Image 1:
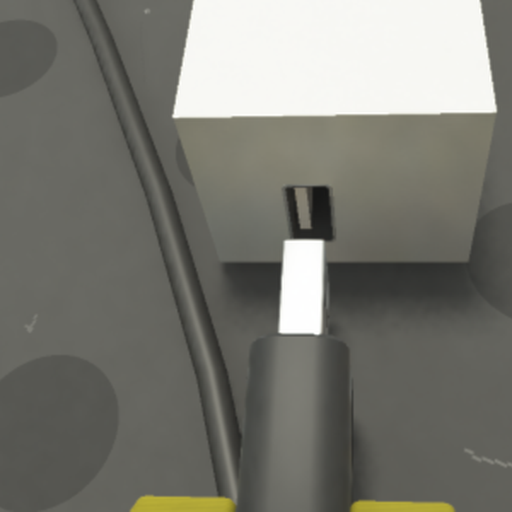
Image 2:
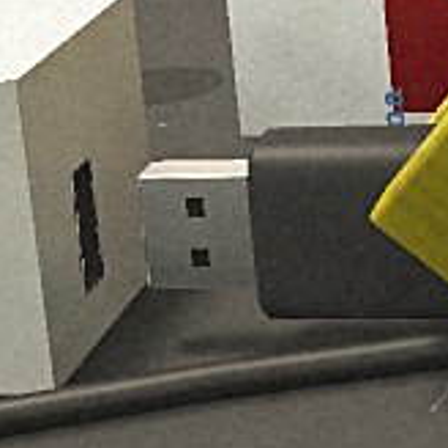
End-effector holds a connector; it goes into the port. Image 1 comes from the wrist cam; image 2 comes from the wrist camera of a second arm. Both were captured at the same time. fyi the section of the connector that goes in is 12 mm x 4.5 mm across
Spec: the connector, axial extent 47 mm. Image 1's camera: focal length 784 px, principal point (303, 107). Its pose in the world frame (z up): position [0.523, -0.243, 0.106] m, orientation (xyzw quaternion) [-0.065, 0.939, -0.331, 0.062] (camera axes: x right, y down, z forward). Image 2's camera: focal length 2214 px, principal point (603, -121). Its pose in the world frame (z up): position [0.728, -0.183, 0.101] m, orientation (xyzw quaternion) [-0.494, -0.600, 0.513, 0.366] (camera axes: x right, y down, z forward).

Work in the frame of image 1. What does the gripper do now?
It's lined up and straight, so slide it straight in.
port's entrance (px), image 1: (310, 214)
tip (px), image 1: (307, 263)
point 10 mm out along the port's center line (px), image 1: (307, 290)
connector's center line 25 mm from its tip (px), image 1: (298, 498)
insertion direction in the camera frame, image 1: [0.04, -0.78, 0.63]
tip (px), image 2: (149, 225)
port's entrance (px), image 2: (87, 225)
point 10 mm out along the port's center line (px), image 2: (182, 223)
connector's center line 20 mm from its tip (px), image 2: (343, 222)
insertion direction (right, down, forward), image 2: [-0.99, 0.04, 0.13]
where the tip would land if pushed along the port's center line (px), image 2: (86, 226)
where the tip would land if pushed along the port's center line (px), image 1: (309, 214)
